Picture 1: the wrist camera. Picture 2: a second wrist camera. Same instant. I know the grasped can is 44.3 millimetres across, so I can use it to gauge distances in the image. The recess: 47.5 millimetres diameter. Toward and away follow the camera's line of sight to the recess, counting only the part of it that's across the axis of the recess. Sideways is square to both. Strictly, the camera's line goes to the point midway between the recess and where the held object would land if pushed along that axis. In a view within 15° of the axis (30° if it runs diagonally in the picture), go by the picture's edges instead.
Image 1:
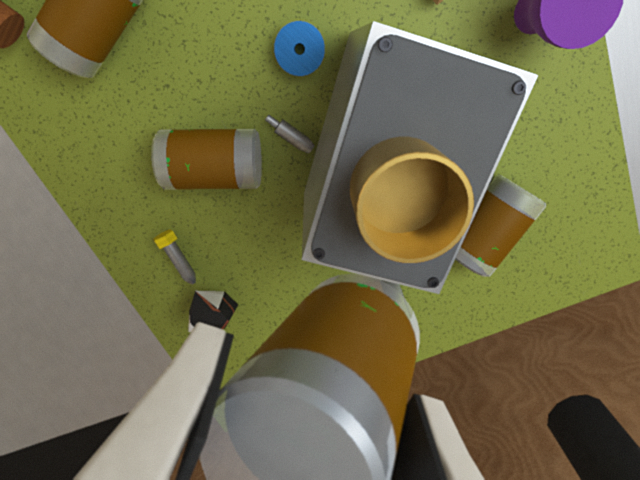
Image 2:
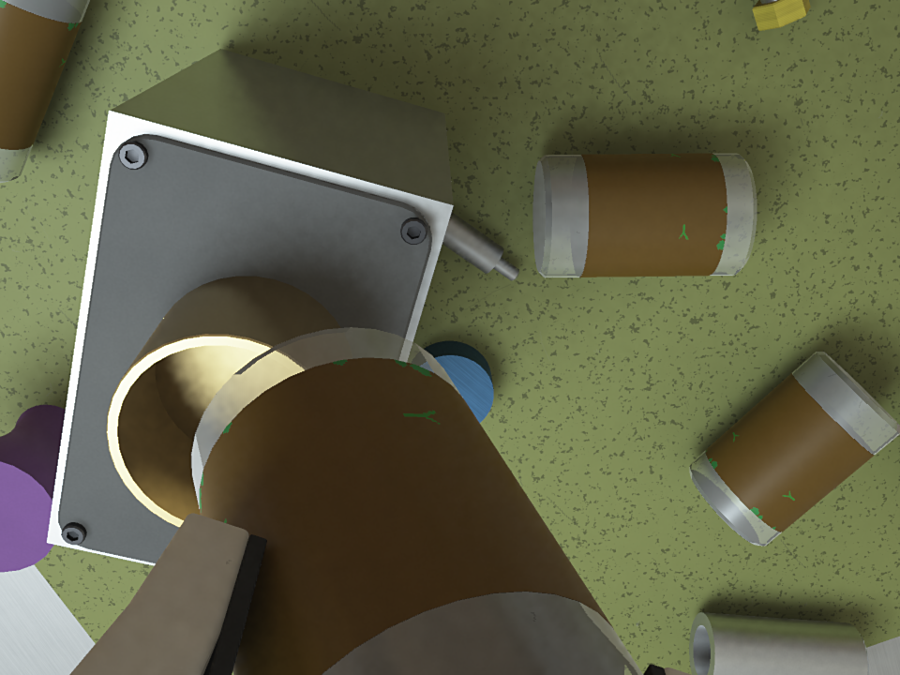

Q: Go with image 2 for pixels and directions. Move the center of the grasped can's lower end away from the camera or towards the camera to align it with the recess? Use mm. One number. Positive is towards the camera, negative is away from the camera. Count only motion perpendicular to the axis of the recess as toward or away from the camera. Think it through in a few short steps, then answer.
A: Image 2: leading end at (328, 439), recess at (224, 442)
Image 1: leading end at (358, 329), recess at (415, 210)
Let g be the gap along the axis, d the offset away from image 2's camera, and s the offset to the right in image 2
s ≈ 18.3 mm
In image 2 it looks -6.1 mm out along the axis: 0.53 g + 0.85 d - 0.07 s = -6.1
In image 1 it looks 25.4 mm out along the axis: 0.4 g - 0.53 d - 0.75 s = 25.4
Solving: g = 49.4 mm, d = -36.5 mm
Answer: -36.5
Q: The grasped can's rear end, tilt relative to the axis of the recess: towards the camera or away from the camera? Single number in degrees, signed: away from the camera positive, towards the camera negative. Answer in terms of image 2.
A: +2
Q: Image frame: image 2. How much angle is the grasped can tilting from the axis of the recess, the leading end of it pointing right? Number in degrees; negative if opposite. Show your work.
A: Leading end at (328, 439)
30 mm back along its center line: (381, 565)
If it were straight, that would be at (306, 549)
The difference has a component of 77.8 px right
At about 7.29 px/mm, that's 77.8 / 7.29 = 10.7 mm
Its rear end leans asin(10.7 / 30) = 21° that way, so its leading end points left
Answer: -21
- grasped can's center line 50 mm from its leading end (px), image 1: (315, 411)
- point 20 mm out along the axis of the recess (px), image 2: (205, 491)
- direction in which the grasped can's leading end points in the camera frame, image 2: [-0.35, -0.50, 0.79]
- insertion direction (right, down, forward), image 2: [-0.02, -0.40, 0.92]
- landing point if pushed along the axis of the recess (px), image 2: (351, 324)
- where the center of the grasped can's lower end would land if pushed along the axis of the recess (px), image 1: (348, 268)
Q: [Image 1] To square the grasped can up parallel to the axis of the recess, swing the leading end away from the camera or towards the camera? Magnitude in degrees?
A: towards, 15 deg
